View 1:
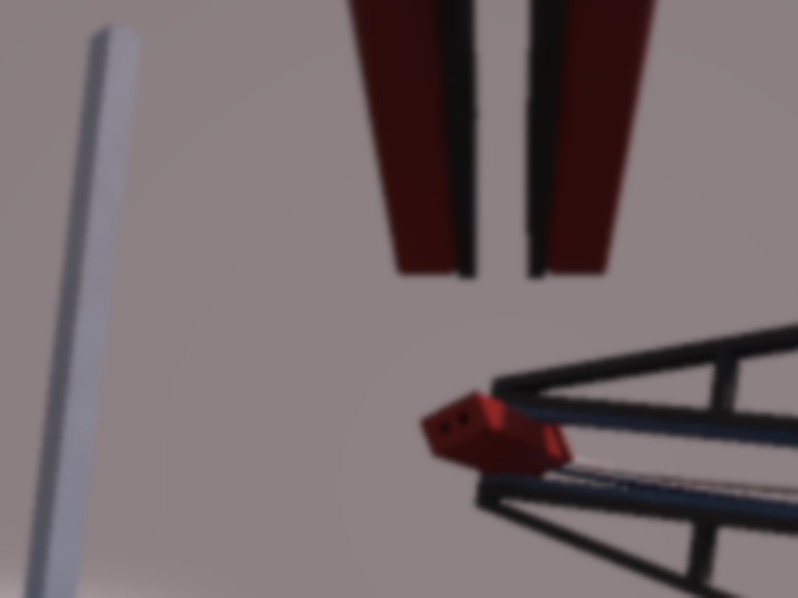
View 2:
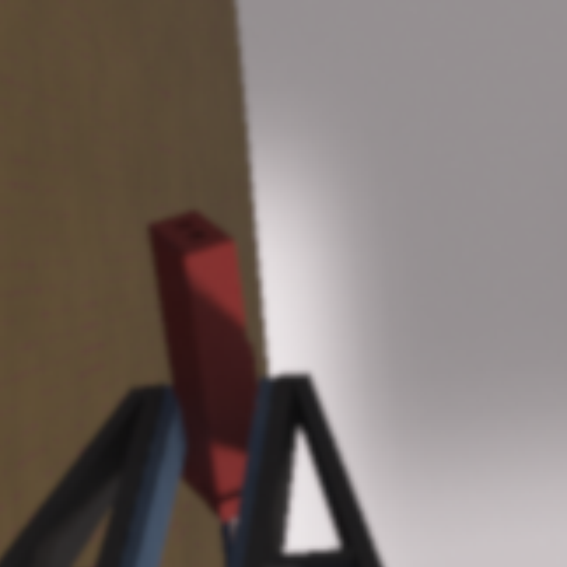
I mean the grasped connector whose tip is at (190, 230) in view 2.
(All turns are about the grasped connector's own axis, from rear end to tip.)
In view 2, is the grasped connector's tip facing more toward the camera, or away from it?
toward

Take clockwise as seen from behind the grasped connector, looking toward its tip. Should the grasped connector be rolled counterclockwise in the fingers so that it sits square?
yes
